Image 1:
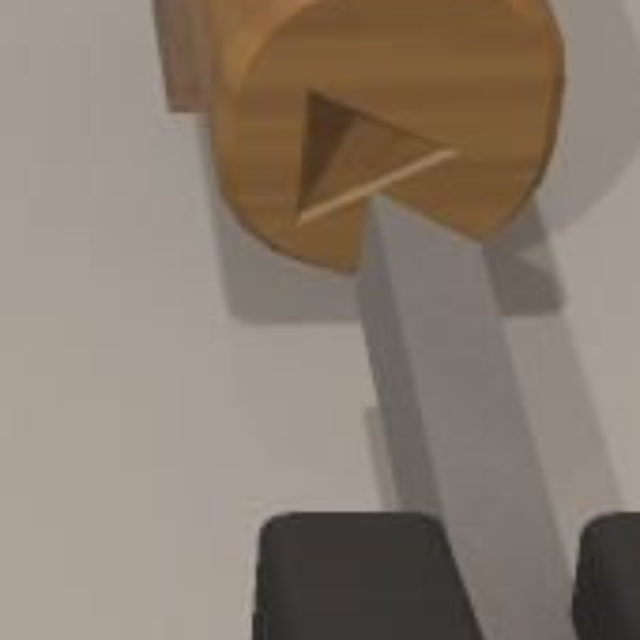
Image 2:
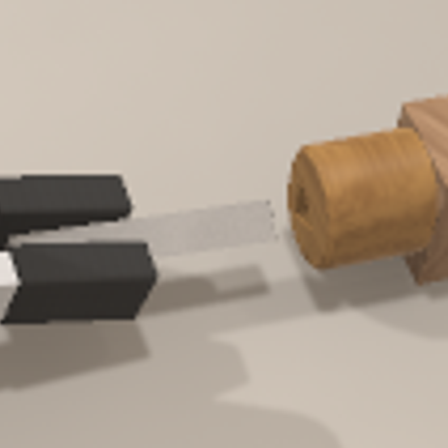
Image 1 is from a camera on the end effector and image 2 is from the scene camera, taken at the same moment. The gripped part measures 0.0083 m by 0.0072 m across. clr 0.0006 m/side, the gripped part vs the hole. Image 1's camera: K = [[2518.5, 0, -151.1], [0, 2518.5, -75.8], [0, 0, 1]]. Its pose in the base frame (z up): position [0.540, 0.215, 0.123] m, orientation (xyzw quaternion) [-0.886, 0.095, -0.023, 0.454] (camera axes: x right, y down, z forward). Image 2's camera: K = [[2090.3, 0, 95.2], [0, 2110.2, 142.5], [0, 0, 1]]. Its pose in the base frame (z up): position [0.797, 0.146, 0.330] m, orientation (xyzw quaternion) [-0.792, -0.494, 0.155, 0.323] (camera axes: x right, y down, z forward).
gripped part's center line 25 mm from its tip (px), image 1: [474, 550]
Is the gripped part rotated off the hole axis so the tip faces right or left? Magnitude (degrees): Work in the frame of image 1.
right, 0.8°
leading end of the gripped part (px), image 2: [269, 221]
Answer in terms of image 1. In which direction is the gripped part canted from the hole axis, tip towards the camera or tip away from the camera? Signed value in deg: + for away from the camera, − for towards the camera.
2.3
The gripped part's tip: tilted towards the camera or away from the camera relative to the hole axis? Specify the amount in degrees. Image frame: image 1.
away, 2.3°
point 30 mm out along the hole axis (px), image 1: [443, 523]
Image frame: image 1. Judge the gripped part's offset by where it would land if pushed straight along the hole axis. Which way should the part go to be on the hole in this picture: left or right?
left
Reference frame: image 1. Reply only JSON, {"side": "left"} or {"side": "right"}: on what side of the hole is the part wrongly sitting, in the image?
{"side": "right"}
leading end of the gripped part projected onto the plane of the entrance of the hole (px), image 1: [379, 156]
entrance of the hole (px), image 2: [302, 207]
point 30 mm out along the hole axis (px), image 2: [159, 235]
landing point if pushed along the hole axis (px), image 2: [305, 214]
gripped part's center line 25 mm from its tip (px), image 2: [149, 239]
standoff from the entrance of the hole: 7.5 mm
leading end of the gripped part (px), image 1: [400, 238]
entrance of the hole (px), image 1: [353, 156]
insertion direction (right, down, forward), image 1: [0.00, -0.59, 0.81]
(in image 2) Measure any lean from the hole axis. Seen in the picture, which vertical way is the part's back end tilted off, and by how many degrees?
Up, 2.3°
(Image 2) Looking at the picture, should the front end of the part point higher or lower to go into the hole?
higher
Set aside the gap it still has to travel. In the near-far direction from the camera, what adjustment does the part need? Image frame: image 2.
Move it farther from the camera.
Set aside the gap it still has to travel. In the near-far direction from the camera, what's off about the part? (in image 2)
It's too near the camera.
